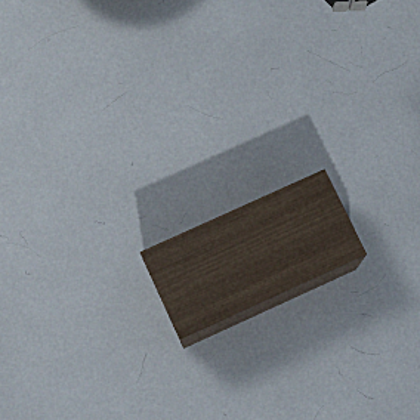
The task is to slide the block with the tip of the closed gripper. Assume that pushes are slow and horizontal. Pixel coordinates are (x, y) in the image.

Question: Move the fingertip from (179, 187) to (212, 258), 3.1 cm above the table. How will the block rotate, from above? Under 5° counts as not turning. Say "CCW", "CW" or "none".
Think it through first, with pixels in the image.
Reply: In the image, it goes mostly down.
The center of mass is at (252, 261).
The push's line passes left of the center of mass.
Pushing down, left of the center of mass, turns it counterclockwise.
Answer: CCW
